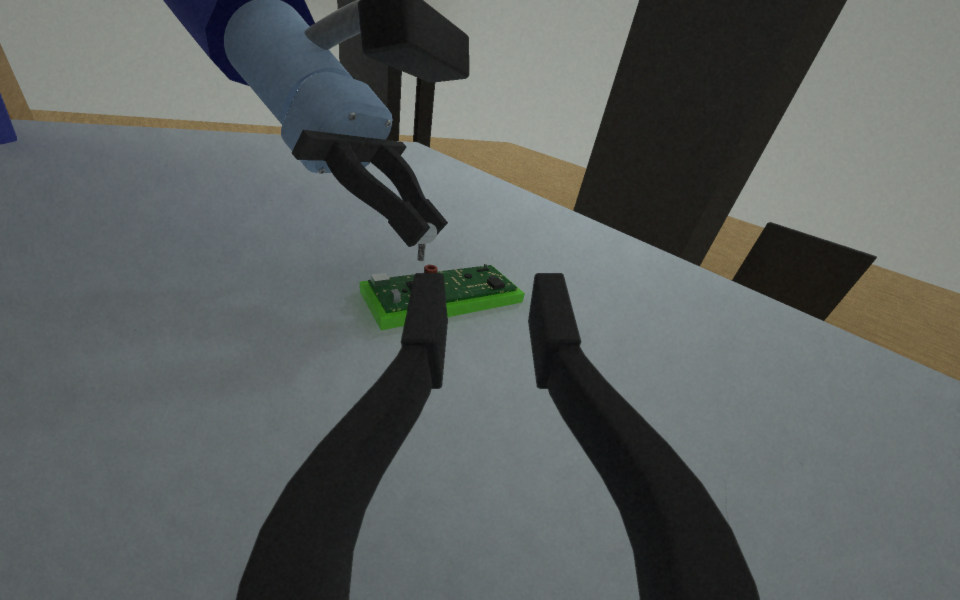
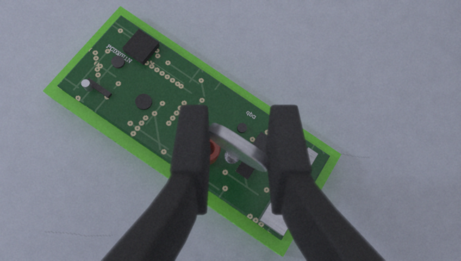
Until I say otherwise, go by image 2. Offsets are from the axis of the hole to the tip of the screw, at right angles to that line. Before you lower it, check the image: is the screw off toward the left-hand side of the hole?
No
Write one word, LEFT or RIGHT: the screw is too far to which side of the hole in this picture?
RIGHT
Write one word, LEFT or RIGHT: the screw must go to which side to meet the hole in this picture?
LEFT
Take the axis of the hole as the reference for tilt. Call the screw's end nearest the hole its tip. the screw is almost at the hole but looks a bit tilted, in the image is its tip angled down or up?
its tip is angled up.
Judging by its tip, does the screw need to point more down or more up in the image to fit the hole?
down
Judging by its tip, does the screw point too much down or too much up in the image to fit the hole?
up
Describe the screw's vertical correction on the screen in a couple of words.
Move it up
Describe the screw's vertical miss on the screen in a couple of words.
Too far down
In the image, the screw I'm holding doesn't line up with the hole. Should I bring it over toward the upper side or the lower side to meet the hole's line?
upper
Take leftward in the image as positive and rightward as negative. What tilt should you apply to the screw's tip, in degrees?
1.7°
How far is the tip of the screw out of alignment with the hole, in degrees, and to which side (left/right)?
1.7 degrees, right
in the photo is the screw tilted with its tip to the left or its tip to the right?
right
